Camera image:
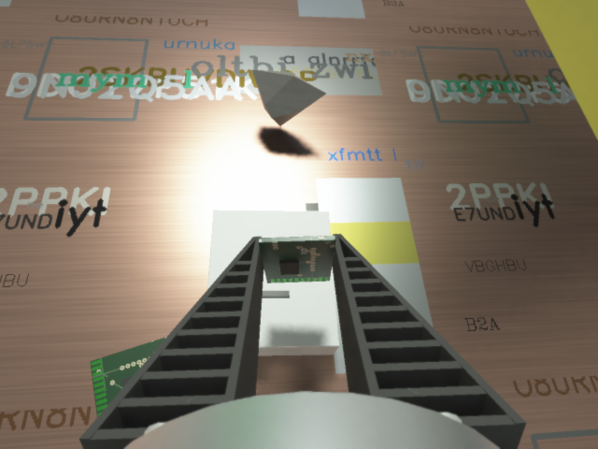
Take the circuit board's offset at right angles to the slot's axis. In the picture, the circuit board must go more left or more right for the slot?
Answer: More left

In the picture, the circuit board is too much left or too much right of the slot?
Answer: Too much right

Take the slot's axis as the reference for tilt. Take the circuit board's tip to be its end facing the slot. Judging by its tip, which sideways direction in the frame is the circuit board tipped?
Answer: Right

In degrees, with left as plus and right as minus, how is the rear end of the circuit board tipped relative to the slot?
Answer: +5°

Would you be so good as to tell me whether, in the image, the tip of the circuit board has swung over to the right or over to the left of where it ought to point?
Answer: It has swung 5° over to the right.
